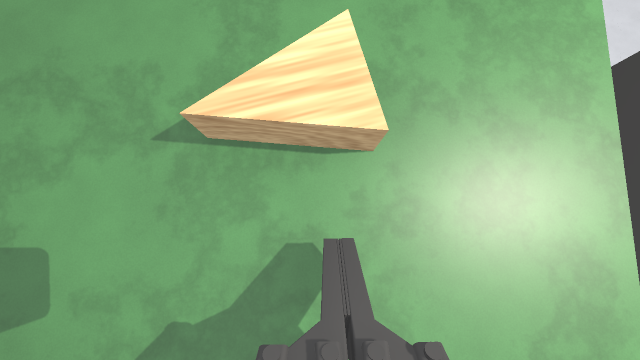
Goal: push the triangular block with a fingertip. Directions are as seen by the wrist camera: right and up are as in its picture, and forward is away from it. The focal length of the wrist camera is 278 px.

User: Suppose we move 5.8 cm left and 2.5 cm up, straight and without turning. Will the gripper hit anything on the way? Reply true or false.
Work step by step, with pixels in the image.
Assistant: Path of the gripper's tip: (337, 254) to (199, 195)
Height above the table: 1.4 cm to 1.7 cm
Nothing is in the way.
Answer: false

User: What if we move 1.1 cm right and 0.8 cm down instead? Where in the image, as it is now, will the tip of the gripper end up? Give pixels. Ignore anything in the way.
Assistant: (363, 273)

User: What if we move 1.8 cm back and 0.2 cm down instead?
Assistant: (341, 273)
